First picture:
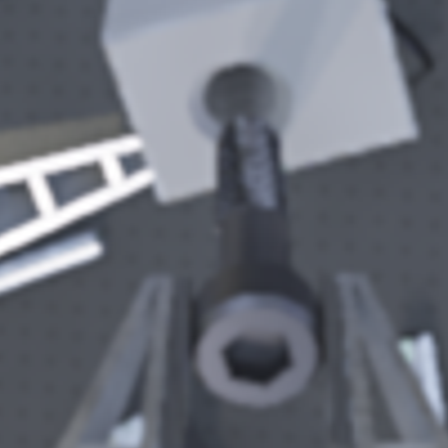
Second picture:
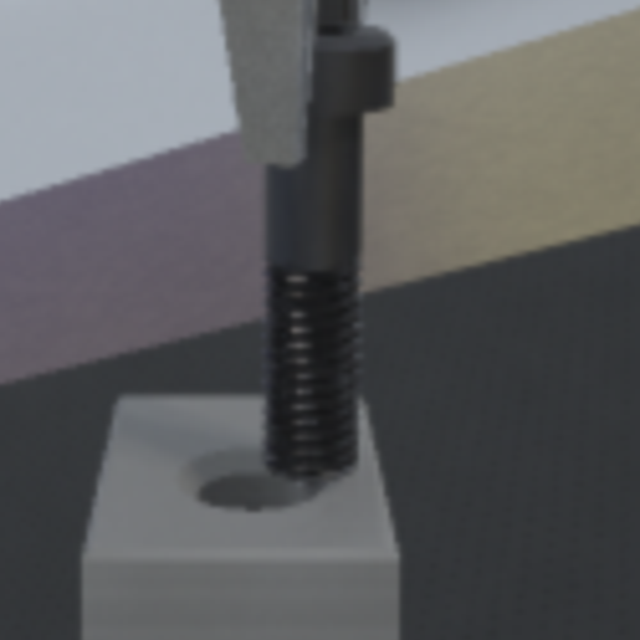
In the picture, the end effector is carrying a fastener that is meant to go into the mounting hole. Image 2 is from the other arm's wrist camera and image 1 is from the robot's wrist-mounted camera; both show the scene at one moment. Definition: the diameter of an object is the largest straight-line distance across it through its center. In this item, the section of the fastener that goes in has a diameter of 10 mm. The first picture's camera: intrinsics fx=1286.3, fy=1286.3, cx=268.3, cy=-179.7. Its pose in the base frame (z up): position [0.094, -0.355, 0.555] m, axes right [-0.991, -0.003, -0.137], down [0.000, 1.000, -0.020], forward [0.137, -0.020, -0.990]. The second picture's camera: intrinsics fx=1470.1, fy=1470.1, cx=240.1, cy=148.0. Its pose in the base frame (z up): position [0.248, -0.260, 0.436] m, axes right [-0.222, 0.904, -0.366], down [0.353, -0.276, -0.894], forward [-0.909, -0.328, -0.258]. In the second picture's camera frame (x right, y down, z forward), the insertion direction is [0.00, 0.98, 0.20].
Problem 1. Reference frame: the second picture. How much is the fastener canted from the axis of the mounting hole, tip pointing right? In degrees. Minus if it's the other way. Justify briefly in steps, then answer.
Tip at [310, 463]
30 mm back along its center line: [313, 172]
If it were straight, that would be at [313, 172]
The difference has a component of 0.0 px left
At about 10.35 px/mm, that's 0.0 / 10.35 = 0.0 mm
Its rear end leans asin(0.0 / 30) = 0° that way
=> 0
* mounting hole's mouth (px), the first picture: [240, 104]
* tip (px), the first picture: [248, 144]
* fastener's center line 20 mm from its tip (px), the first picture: [252, 228]
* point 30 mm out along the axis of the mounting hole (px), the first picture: [244, 230]
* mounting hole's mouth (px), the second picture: [252, 477]
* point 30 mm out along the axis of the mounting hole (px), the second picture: [252, 188]
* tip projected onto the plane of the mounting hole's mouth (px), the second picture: [310, 479]
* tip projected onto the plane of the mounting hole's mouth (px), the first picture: [248, 138]
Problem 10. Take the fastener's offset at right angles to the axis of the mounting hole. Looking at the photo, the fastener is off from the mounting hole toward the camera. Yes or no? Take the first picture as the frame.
No
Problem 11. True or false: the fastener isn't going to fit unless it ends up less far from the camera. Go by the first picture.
True
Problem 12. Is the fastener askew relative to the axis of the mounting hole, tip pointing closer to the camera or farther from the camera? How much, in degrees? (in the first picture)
0°
